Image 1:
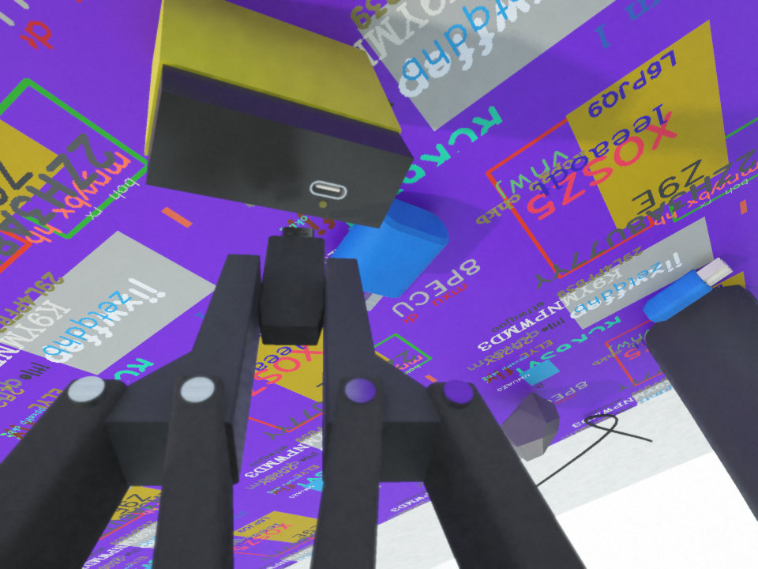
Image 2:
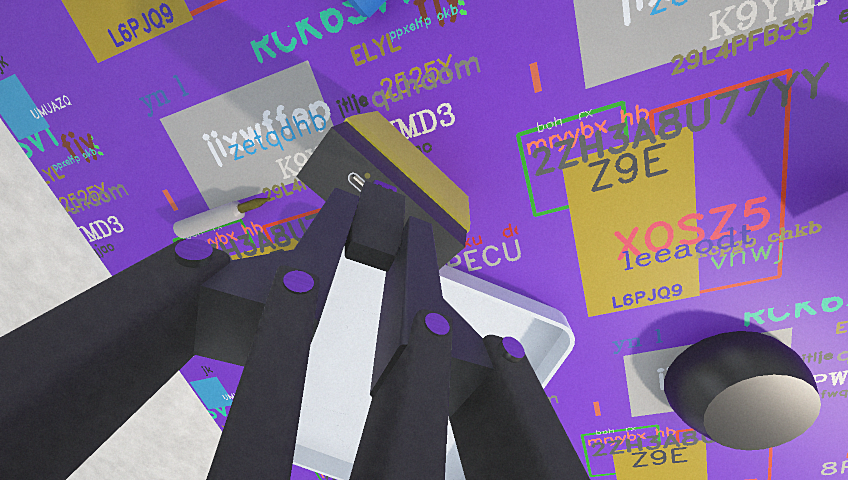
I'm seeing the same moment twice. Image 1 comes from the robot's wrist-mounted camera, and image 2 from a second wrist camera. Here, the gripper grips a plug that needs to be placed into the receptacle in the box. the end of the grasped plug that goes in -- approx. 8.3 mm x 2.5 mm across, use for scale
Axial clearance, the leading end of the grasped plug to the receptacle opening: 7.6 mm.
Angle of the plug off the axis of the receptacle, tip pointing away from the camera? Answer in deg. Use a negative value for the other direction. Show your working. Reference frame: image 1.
Tip at (298, 230)
30 mm back along its center line: (291, 310)
If it were straight, that would be at (320, 316)
The difference has a component of 11.6 px toward the camera
At about 3.22 px/mm, that's 11.6 / 3.22 = 3.6 mm
Its rear end leans asin(3.6 / 30) = 7° that way, so its tip points away from the camera
So: 7
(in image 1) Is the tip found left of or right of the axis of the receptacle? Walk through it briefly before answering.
Tip at (298, 230), receptacle at (328, 190)
Gap along the axis ≈ 7.6 mm
Pushed straight in, it lands at (293, 213)
Its miss has a component of 40.3 px left
Scale that way ≈ 3.85 px/mm
Offset = 40.3 / 3.85 = 10.5 mm
So: Left
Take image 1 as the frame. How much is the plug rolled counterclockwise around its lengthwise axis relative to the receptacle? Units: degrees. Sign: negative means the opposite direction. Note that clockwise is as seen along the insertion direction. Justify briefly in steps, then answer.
Across its tip, its midline runs from (281, 230) to (314, 231)
Matched to the receptacle, that would run from (282, 226) to (313, 235)
So it's rolled about 17° counterclockwise
So: 17
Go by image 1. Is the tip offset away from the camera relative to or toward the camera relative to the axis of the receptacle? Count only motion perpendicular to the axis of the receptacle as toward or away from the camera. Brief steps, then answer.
Image 1: tip at (298, 230), receptacle at (328, 190)
Image 2: tip at (384, 186), receptacle at (360, 184)
Let g be the gap along the axis, d the offset away from image 1's camera, and s the offset to the right in image 1
s ≈ -10.5 mm
In image 1 it looks 7.0 mm out along the axis: 0.58 g + 0.81 d + 0.05 s = 7.0
In image 2 it looks -5.3 mm out along the axis: 0.44 g - 0.7 d + 0.56 s = -5.3
Solving: g = 7.5 mm, d = 3.9 mm
So: Away
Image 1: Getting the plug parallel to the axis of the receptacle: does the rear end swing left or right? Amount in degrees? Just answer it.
10 degrees right
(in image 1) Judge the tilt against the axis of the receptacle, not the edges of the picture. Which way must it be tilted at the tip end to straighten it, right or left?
left
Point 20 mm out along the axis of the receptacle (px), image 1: (345, 238)
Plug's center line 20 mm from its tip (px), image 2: (378, 218)
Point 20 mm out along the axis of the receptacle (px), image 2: (339, 204)
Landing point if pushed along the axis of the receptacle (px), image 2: (390, 179)
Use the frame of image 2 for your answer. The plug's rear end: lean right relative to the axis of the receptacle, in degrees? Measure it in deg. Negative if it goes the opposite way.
9
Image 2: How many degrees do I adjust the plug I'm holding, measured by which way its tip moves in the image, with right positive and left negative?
9°
